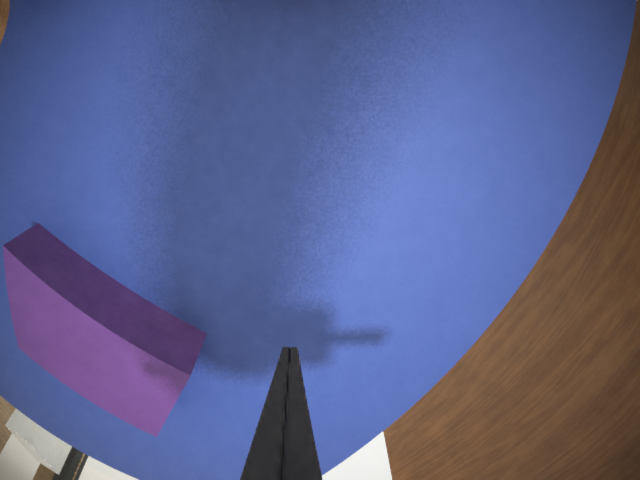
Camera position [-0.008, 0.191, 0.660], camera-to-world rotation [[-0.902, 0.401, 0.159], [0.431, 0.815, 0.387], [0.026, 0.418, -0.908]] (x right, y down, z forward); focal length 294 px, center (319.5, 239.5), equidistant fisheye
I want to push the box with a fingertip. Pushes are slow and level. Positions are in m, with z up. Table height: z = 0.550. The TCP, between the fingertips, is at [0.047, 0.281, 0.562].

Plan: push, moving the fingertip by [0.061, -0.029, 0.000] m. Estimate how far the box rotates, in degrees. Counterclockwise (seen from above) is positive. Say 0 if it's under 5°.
0
